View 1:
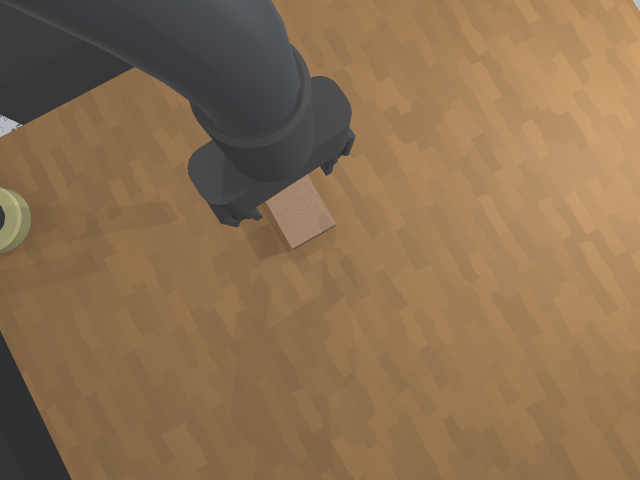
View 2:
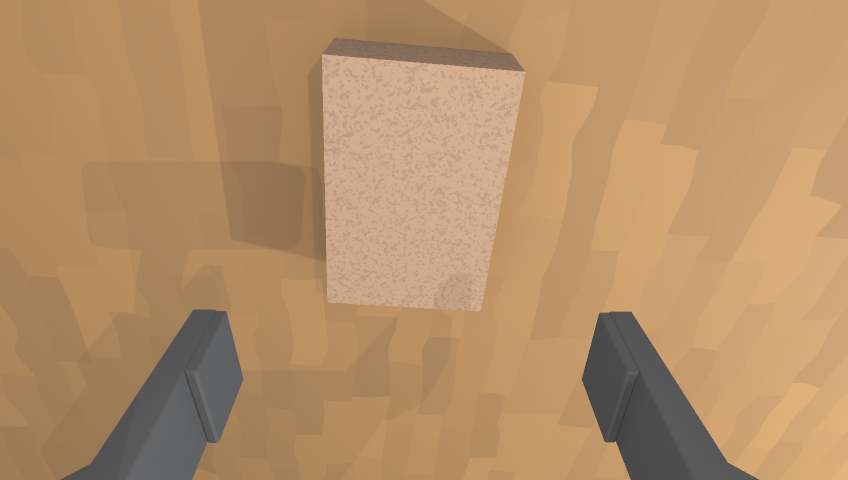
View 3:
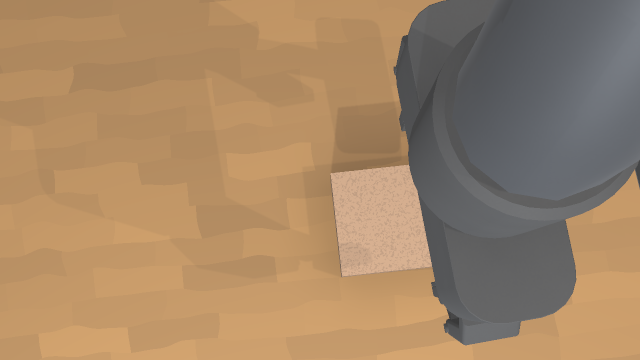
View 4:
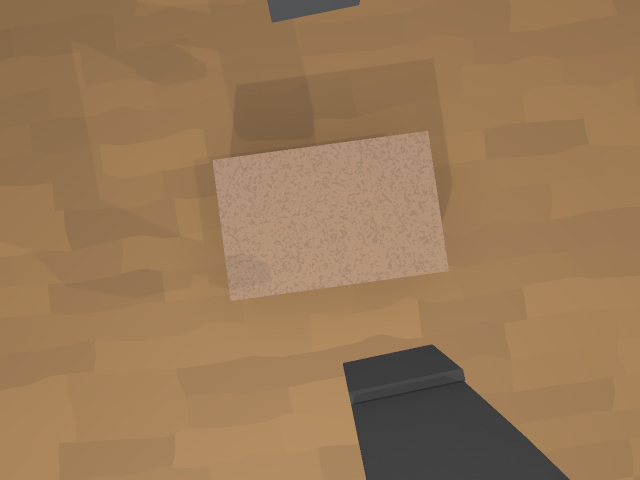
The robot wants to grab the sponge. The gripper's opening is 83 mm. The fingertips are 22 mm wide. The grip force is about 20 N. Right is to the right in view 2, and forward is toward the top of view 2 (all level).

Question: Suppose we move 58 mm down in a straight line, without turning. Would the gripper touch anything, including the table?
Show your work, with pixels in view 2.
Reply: Path of the gripper's tip: [413, 346] to [414, 222]
Height above the table: 106 mm to 48 mm
Nothing is in the way.
Answer: No
